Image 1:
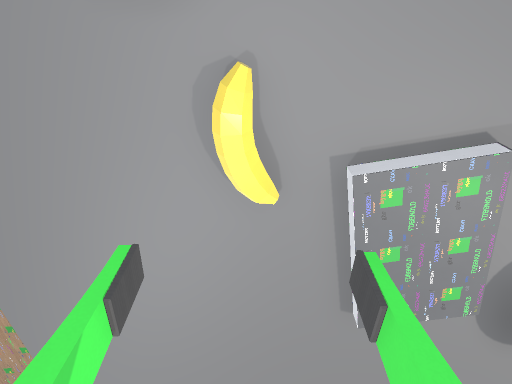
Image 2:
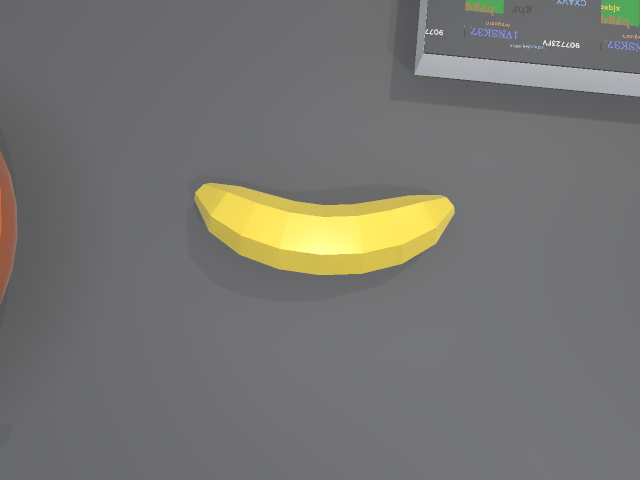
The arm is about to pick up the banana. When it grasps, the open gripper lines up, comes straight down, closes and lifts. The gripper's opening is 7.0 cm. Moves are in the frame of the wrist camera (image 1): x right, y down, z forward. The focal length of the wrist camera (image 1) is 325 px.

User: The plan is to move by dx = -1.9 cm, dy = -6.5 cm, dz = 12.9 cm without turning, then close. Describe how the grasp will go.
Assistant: The fingers miss it, and close on air.

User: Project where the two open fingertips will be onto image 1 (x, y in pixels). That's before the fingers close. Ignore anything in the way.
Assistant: (178, 133) and (274, 137)

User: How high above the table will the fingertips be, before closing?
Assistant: 3.2 cm

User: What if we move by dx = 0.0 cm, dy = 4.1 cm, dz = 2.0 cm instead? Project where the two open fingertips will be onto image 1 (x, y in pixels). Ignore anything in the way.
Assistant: (160, 354) and (337, 358)

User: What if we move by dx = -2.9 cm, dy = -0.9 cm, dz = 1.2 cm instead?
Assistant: (76, 230) and (266, 235)

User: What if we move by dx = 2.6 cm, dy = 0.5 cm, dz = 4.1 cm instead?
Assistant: (230, 252) and (382, 256)
